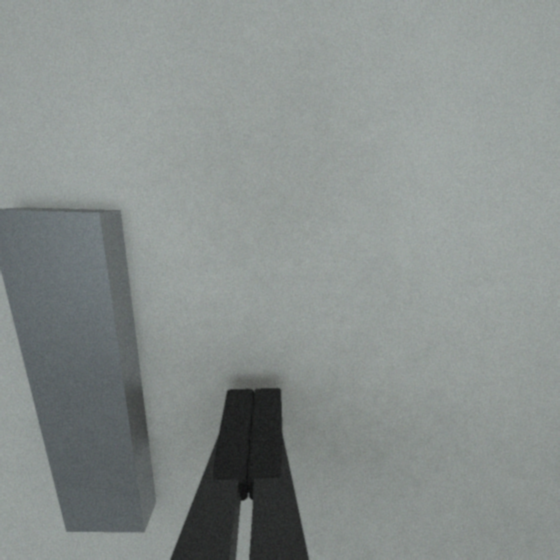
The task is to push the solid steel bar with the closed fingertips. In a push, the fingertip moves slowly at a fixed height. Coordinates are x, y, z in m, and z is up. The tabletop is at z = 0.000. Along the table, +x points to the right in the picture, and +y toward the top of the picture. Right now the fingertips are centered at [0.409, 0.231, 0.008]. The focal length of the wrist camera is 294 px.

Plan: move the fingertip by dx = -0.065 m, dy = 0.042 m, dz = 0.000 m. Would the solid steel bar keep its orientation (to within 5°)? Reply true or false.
false

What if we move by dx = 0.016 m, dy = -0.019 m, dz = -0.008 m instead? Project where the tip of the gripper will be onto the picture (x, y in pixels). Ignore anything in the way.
[295, 422]
